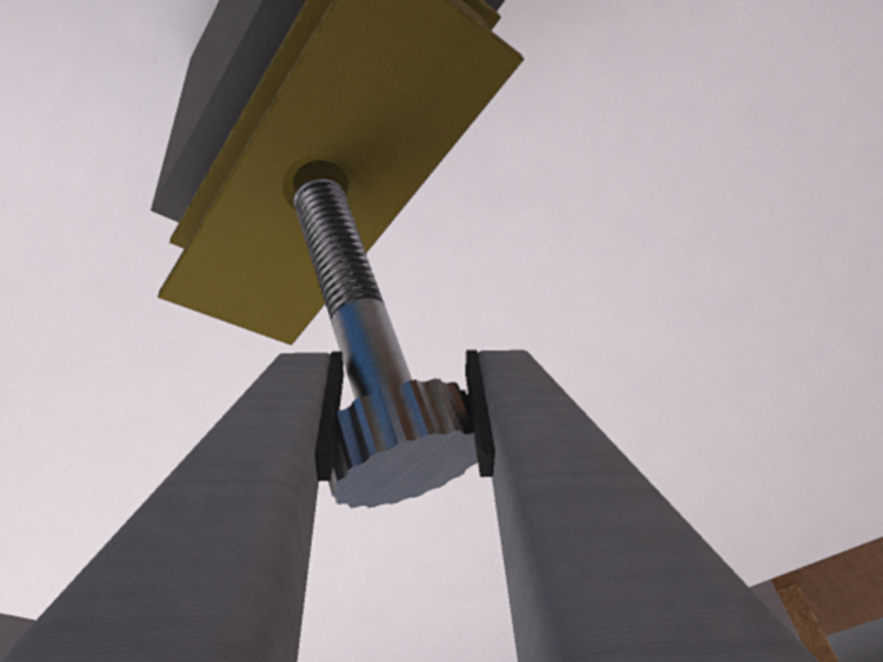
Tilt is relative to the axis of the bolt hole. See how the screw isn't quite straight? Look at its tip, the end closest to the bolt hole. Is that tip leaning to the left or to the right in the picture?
Left
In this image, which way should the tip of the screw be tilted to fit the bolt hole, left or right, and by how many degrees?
Right, 12 degrees
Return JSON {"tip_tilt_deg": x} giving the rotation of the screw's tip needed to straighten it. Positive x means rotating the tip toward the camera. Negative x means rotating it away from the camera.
{"tip_tilt_deg": -10}
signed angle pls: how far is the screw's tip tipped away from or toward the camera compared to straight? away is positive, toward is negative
-10°
